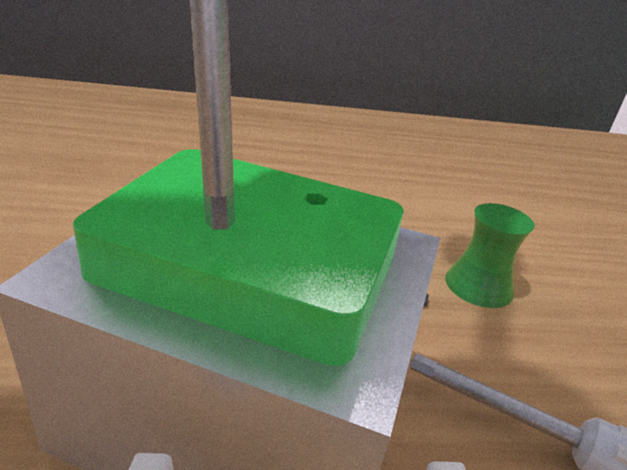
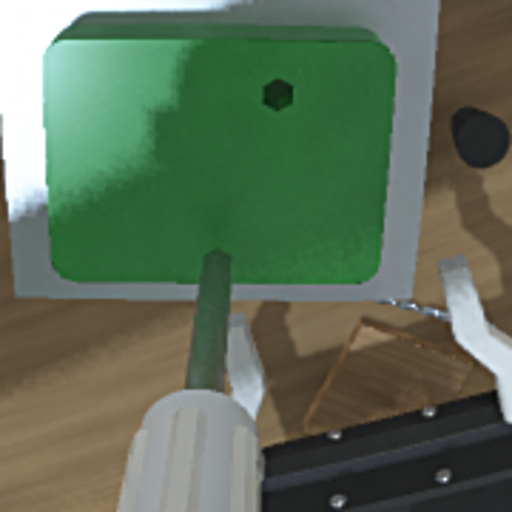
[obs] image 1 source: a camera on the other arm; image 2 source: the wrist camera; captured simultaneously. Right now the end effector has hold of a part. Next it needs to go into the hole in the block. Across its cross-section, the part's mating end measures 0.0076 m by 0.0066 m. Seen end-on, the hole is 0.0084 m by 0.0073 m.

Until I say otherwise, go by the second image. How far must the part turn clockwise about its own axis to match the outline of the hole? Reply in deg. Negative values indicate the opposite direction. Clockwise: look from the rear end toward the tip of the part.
-1
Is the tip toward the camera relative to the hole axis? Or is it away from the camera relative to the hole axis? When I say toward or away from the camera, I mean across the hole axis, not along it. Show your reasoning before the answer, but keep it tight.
The second image: tip at [217, 261], hole at [278, 94]
The first image: tip at [220, 223], hole at [315, 199]
Let g be the gap along the axis, d the offset away from the second image's camera, and s the offset to the right in the second image
s ≈ -19.4 mm
In the second image it looks 34.5 mm out along the axis: 0.27 g + 0.95 d + 0.15 s = 34.5
In the first image it looks -9.7 mm out along the axis: 0.88 g - 0.48 d - 0.06 s = -9.7
Solving: g = 7.9 mm, d = 37.1 mm
Answer: away
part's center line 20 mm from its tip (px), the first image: [216, 152]
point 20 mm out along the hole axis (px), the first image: [323, 142]
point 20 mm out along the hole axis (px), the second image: [285, 119]
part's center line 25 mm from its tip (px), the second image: [212, 310]
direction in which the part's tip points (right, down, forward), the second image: [0.06, -0.37, 0.93]
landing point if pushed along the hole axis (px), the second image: [217, 247]
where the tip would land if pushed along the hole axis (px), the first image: [220, 248]
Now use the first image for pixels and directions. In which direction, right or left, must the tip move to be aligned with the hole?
right
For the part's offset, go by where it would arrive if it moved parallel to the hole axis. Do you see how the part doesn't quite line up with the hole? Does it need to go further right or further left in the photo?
It needs to go further right.
